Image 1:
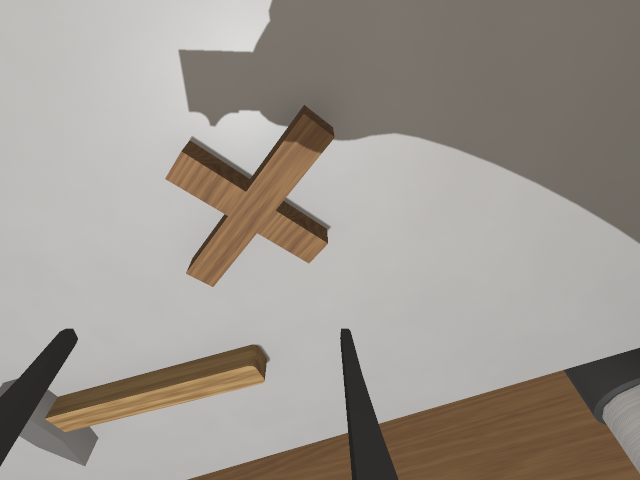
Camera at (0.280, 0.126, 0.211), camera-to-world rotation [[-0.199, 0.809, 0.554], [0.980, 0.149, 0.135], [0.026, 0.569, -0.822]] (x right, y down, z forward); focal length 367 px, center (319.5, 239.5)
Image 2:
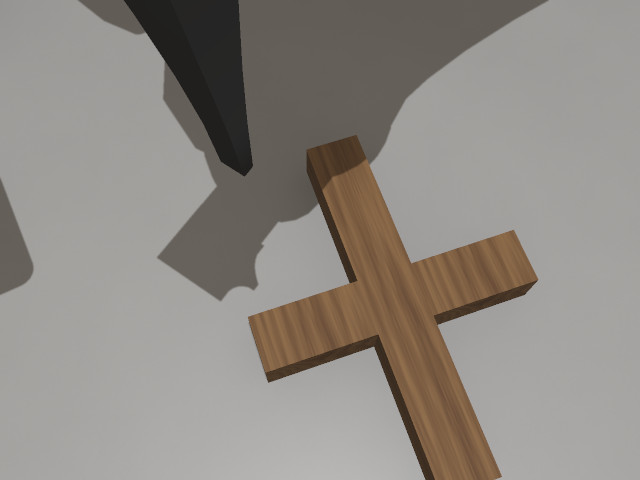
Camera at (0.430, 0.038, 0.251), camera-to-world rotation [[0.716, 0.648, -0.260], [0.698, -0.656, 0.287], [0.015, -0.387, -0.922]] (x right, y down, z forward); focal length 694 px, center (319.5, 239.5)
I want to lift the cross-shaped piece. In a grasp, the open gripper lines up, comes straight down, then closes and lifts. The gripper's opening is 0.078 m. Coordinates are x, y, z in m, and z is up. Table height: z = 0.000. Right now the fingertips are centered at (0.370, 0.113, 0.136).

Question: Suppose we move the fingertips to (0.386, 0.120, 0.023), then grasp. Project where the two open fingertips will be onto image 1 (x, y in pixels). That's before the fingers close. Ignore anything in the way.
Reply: (196, 200) and (332, 201)

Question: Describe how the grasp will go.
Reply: The fingers miss it, and close on air.

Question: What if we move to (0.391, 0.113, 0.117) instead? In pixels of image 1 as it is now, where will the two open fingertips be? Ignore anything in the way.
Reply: (112, 331) and (323, 331)

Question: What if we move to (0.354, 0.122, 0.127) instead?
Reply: (115, 277) and (379, 278)

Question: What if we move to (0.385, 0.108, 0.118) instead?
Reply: (97, 321) and (315, 321)

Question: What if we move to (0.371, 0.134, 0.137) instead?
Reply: (151, 348) and (407, 347)
